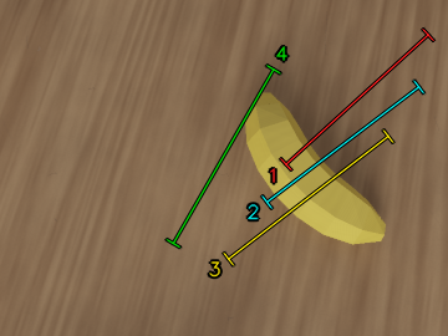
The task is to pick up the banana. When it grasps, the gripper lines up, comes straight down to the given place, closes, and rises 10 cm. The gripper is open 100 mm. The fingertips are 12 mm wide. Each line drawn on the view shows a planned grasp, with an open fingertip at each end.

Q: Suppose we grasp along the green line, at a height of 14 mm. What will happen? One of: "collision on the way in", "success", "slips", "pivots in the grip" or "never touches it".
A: slips
